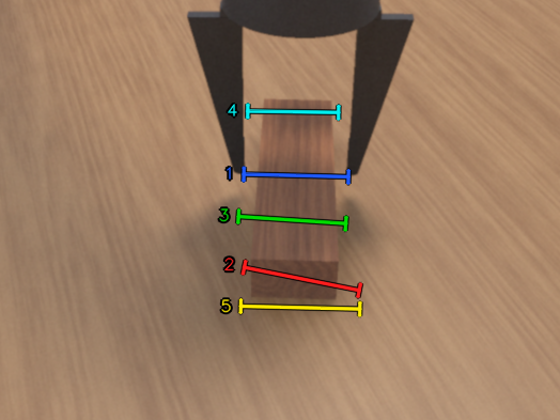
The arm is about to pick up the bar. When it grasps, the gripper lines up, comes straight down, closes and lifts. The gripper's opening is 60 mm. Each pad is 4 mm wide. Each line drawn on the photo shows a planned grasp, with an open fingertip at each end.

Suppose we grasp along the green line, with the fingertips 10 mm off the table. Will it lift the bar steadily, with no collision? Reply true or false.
true
